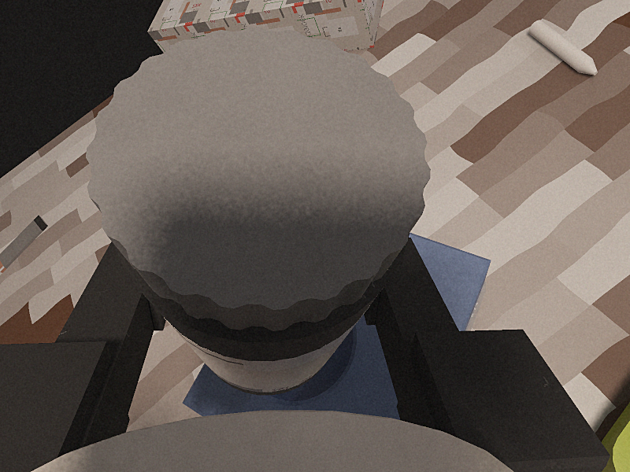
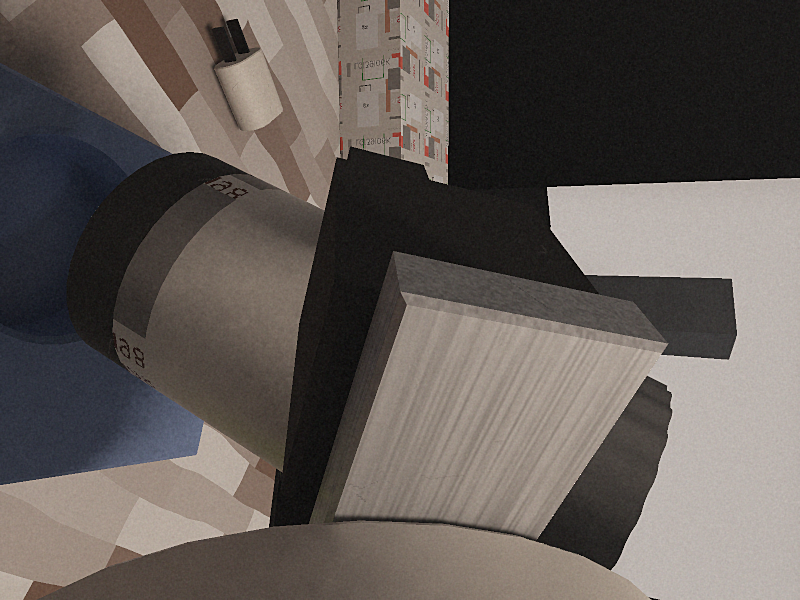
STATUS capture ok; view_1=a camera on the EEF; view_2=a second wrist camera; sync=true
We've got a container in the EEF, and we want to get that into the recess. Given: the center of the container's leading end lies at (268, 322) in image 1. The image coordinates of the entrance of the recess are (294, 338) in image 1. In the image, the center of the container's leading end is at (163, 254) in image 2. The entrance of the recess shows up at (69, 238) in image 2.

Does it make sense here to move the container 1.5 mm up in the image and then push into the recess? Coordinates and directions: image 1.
No. Tilt the container's rear end 20° left, pivoting on its leading end. Then make that move, and slide it straight in.
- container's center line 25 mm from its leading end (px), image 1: (267, 304)
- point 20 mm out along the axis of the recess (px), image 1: (280, 328)
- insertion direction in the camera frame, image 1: [0.25, 0.42, 0.88]
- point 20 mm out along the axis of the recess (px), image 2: (120, 245)
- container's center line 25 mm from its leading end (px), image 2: (244, 300)
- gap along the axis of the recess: 36.5 mm
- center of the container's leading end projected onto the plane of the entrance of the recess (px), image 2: (64, 241)
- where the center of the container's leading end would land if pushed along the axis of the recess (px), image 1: (295, 341)
